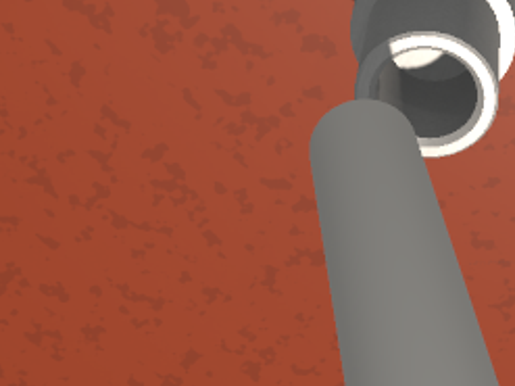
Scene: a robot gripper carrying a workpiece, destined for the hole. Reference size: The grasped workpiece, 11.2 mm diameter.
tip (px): (363, 149)
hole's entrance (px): (426, 97)
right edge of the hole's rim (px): (476, 105)
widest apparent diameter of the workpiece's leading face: 108 px
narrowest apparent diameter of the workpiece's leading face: 98 px
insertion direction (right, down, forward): [-0.04, -0.55, 0.83]
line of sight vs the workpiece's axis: 24°

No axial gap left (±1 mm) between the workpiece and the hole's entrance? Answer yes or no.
no
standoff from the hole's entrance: 13 mm
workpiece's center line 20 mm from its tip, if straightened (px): (344, 259)
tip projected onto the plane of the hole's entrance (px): (374, 90)
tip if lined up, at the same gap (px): (420, 156)

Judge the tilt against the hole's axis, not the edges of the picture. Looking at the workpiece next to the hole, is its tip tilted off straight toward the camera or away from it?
Its tip is tilted off away from the camera.
